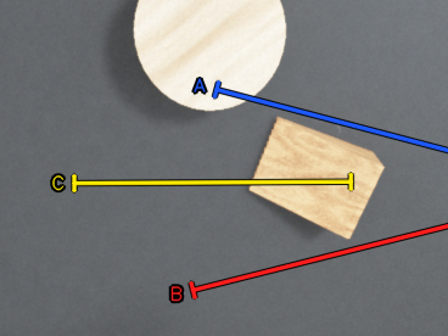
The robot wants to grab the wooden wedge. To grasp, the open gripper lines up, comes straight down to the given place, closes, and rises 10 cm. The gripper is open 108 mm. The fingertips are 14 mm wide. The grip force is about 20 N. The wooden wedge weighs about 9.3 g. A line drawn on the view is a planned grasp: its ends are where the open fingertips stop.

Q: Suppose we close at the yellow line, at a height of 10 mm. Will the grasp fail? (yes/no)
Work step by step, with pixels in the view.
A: Open fingertips: [74, 183] and [350, 181]
Way in: a finger hits the wooden wedge at [369, 186].
Answer: yes
